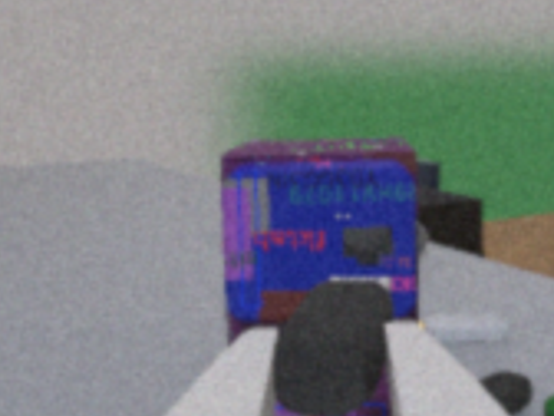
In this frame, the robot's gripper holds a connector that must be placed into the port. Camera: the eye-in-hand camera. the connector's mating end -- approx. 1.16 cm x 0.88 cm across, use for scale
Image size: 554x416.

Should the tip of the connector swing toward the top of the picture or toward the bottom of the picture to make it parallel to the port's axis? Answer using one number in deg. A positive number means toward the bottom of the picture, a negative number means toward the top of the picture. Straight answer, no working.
0.6

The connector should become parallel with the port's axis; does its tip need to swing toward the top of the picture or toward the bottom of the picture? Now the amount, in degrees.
Down, 0.6°

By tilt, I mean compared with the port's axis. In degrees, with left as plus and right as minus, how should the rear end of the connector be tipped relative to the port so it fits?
-9.4°

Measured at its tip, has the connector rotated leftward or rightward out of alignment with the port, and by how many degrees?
Rightward, 9.4°

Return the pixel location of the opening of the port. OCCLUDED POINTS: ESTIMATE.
(368, 241)

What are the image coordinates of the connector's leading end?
(361, 293)

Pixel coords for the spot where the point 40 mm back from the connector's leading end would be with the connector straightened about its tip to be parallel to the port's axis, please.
(369, 361)

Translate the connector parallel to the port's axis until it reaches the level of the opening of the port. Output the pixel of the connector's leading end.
(356, 247)

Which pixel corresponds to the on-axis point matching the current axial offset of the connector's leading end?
(376, 286)
